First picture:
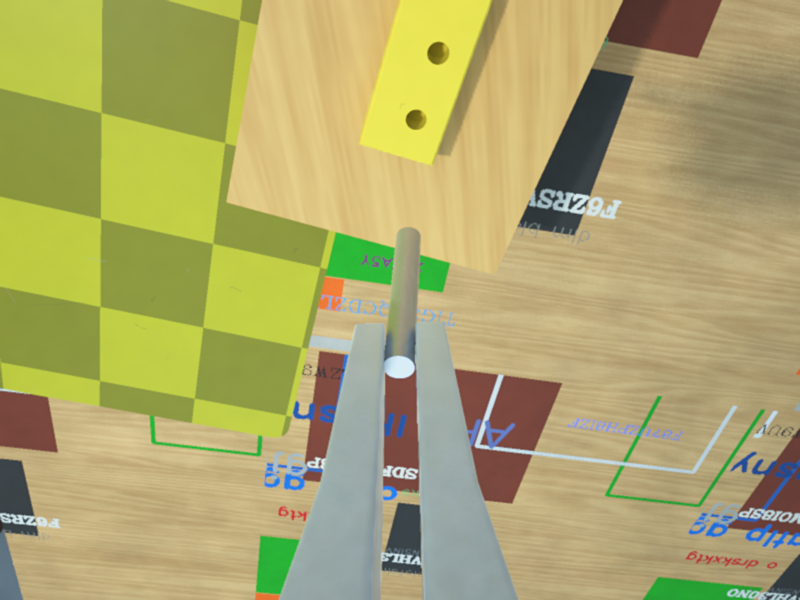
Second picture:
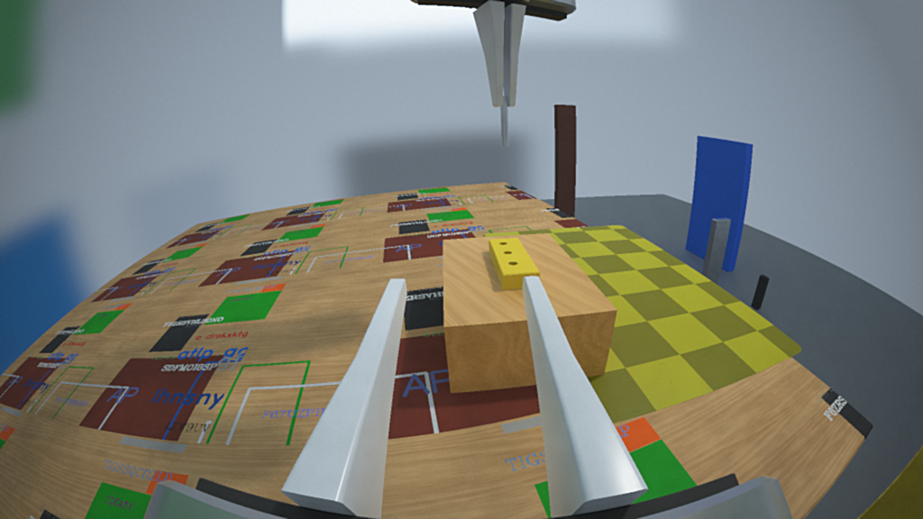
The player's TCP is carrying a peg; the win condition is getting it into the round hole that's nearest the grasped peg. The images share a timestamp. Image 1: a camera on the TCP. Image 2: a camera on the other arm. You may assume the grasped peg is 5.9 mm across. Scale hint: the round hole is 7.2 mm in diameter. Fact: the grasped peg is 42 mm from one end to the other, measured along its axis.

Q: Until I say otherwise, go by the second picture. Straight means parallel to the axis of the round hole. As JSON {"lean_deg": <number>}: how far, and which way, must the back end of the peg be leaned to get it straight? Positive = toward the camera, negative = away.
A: {"lean_deg": 6}
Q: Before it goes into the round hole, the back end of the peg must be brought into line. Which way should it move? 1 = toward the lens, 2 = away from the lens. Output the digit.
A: 1
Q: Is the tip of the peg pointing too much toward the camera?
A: Yes
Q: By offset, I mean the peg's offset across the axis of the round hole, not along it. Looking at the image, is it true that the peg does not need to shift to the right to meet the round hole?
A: Yes
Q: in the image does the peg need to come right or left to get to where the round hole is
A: left
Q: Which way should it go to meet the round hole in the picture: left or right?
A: Left
